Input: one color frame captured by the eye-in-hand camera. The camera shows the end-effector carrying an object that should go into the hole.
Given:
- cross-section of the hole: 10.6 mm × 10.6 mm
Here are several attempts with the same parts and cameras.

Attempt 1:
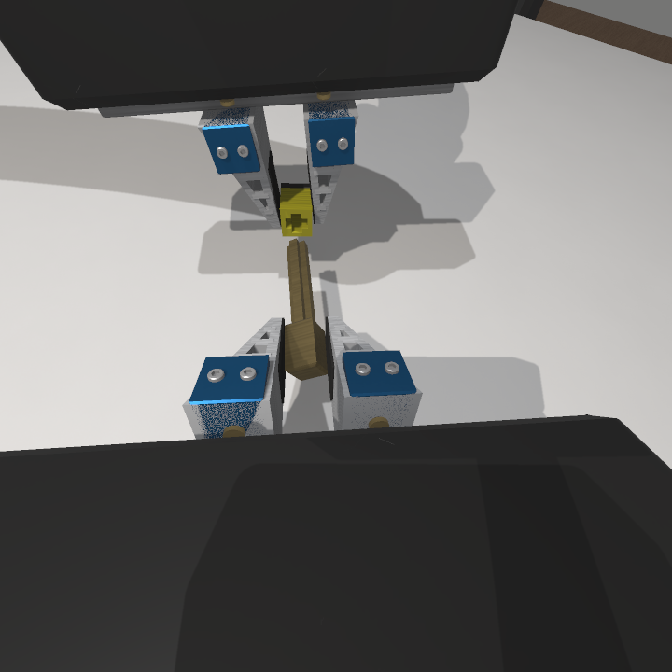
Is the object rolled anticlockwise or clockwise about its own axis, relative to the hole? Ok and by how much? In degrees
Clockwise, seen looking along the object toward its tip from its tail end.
anticlockwise, 24 degrees

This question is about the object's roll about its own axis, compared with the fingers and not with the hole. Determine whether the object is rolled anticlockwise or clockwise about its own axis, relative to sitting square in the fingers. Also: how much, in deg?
anticlockwise, 24 degrees
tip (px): (297, 245)
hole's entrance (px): (296, 223)
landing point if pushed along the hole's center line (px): (296, 231)

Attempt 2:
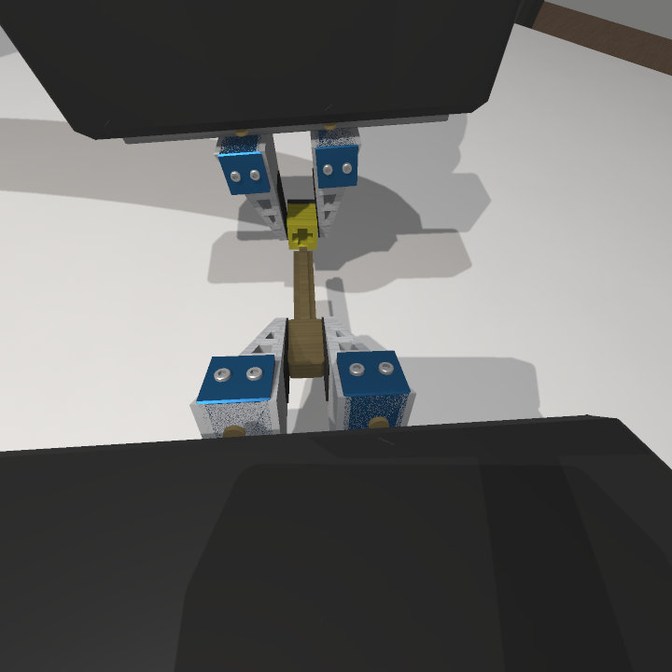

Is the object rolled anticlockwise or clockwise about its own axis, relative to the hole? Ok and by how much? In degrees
0 degrees

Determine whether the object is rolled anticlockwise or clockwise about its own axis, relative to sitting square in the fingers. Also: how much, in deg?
0 degrees
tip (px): (303, 253)
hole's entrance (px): (302, 237)
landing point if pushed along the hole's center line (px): (302, 237)

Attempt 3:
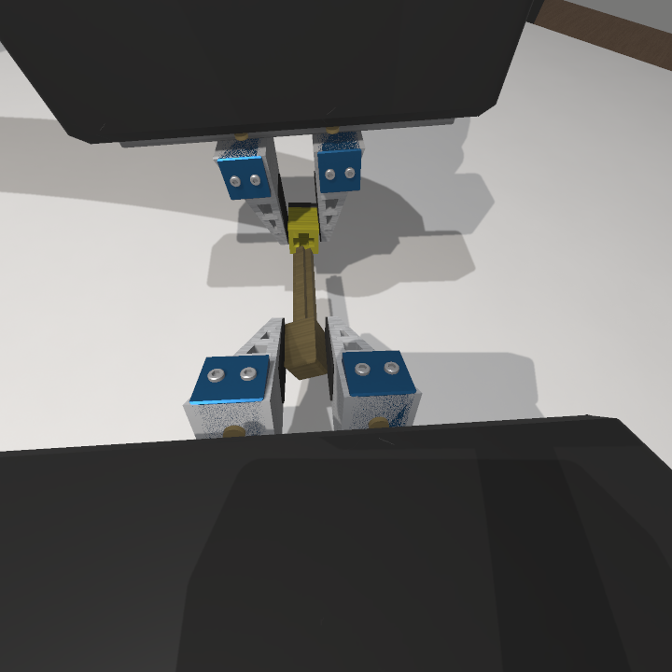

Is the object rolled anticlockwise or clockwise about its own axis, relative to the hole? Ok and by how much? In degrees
anticlockwise, 23 degrees

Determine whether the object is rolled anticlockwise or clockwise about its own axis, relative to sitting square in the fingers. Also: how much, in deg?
anticlockwise, 23 degrees
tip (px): (303, 252)
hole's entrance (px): (303, 242)
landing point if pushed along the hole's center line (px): (302, 242)

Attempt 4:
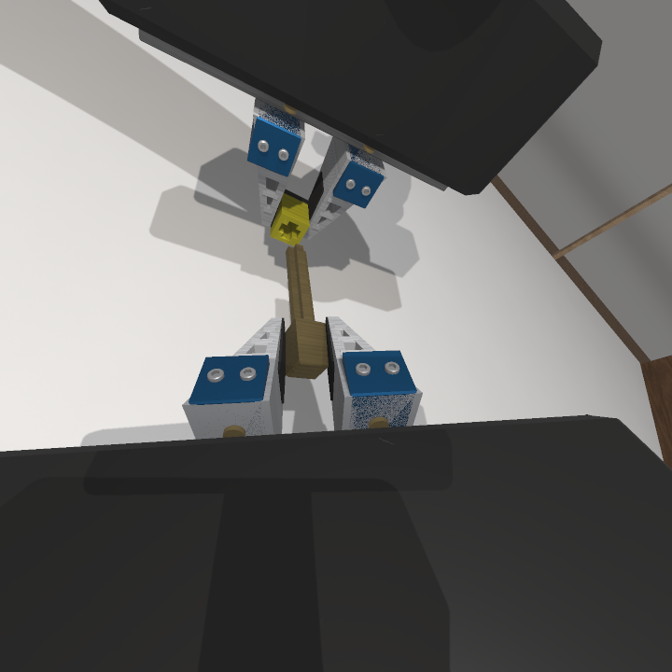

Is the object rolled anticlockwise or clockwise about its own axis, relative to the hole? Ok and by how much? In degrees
anticlockwise, 3 degrees

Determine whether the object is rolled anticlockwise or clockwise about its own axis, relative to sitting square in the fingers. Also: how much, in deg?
clockwise, 25 degrees
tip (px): (295, 250)
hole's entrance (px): (289, 231)
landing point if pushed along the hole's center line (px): (295, 234)

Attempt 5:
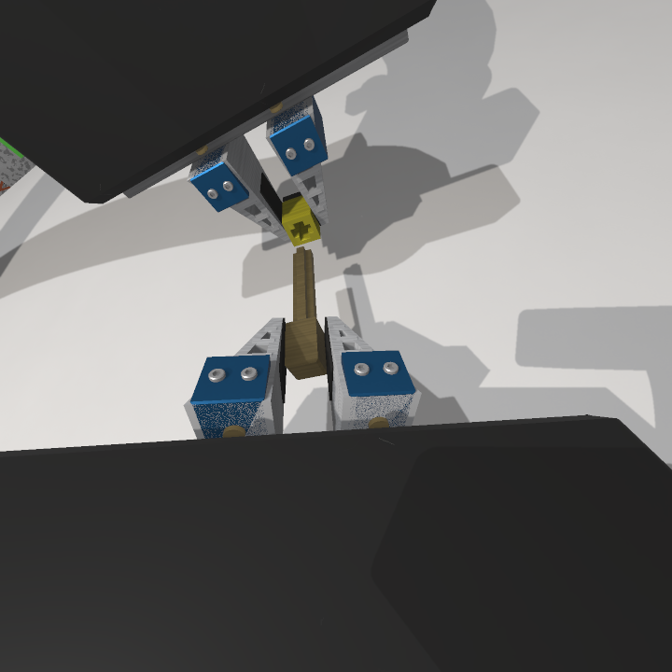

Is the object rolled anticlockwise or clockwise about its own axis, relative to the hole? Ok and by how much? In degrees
clockwise, 3 degrees

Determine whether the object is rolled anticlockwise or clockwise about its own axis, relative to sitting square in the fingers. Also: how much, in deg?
anticlockwise, 18 degrees
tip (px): (303, 253)
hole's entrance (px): (301, 231)
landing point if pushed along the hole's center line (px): (302, 238)
